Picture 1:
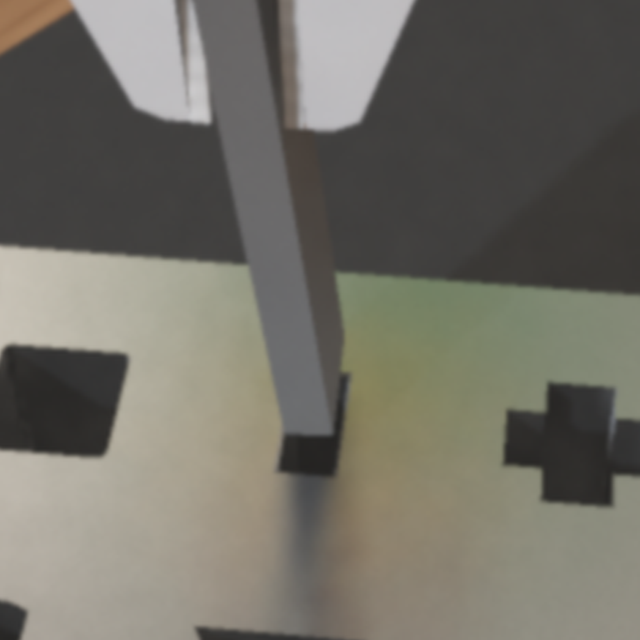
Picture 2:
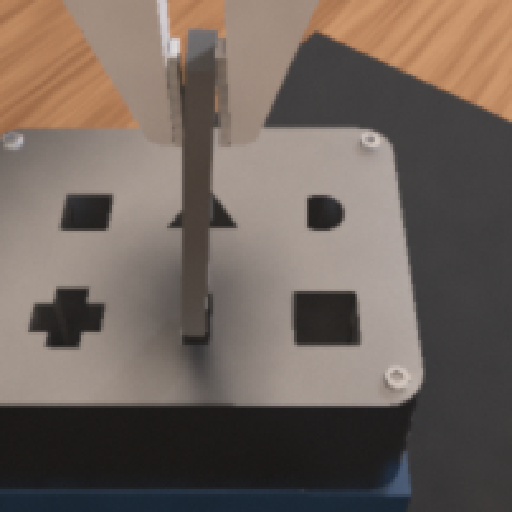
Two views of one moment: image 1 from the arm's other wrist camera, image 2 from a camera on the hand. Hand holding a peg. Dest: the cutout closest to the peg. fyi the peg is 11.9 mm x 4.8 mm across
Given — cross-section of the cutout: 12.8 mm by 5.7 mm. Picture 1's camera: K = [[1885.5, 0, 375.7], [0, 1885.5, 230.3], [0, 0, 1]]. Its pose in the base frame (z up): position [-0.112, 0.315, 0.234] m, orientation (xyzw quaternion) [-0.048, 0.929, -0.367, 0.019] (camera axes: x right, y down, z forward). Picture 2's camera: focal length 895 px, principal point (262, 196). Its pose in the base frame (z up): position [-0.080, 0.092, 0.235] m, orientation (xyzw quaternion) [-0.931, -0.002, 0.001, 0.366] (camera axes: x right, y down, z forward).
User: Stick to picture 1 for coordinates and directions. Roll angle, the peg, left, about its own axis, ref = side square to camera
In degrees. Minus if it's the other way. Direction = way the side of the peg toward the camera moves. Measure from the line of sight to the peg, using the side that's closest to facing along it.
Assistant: 15
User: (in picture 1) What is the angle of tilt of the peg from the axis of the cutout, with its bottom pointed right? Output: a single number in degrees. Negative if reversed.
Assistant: 5
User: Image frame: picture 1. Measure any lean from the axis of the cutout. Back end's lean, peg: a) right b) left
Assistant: b
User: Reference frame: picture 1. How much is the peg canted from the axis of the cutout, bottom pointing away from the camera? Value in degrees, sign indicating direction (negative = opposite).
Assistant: 5
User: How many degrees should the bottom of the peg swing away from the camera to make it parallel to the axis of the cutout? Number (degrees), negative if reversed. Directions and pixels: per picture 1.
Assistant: -5
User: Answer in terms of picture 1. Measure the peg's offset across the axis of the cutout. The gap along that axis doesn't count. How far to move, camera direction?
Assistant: 2 mm toward the camera.
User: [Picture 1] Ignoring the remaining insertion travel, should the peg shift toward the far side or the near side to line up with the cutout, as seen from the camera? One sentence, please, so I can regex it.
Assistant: It should shift toward the near side.
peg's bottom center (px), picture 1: (315, 383)
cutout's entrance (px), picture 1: (313, 421)
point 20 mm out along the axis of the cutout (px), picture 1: (308, 290)
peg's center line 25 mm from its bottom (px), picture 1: (287, 230)
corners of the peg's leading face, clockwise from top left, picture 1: (298, 334), (345, 336), (332, 435), (284, 433)
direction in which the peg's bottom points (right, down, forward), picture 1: [0.07, 0.61, 0.79]
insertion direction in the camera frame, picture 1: [0.00, 0.68, 0.73]
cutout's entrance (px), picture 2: (196, 317)
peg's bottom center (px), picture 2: (195, 312)
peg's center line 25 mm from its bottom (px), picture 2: (197, 223)
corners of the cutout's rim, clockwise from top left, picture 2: (184, 292), (212, 292), (209, 343), (180, 343)
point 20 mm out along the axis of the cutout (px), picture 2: (191, 256)
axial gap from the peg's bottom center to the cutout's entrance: 4 mm
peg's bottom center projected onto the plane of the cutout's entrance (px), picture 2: (196, 324)
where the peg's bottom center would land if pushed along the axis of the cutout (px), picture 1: (316, 408)
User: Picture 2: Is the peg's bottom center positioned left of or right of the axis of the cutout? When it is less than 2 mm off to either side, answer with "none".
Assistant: none
